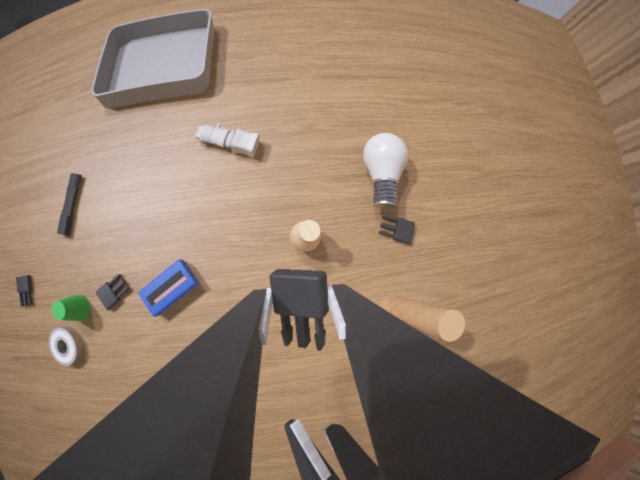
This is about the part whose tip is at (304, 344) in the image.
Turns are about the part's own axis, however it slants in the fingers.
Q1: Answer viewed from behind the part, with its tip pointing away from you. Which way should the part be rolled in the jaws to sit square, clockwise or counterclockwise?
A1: counterclockwise
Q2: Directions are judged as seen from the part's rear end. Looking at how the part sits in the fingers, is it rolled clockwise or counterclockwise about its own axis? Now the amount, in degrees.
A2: clockwise, 23.6°
